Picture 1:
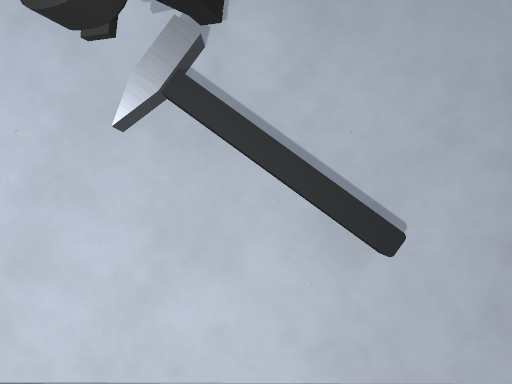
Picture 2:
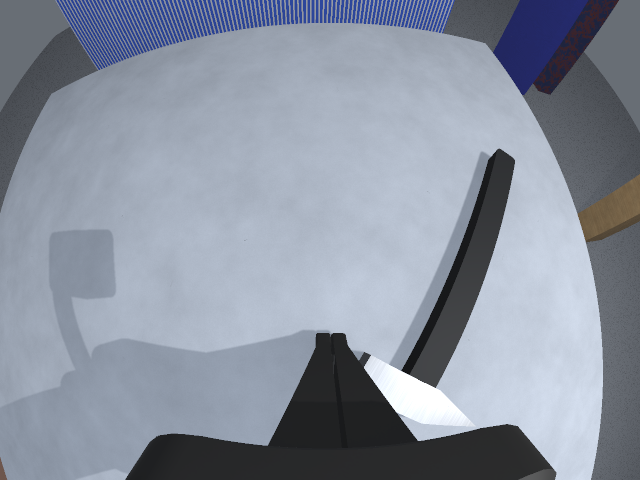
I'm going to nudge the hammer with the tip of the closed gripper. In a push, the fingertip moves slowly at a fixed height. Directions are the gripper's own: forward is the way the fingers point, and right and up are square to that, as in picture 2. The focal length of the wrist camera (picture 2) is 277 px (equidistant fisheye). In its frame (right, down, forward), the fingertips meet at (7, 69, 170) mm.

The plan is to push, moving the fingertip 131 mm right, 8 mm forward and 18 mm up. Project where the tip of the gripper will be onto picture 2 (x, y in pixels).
(499, 309)

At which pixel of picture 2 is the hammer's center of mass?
(418, 374)

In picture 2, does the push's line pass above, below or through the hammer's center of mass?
Above it

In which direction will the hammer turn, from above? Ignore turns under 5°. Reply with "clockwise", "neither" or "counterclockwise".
clockwise

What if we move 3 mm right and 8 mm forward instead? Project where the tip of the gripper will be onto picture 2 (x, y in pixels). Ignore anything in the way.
(333, 340)

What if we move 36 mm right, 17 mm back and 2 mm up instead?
(390, 356)
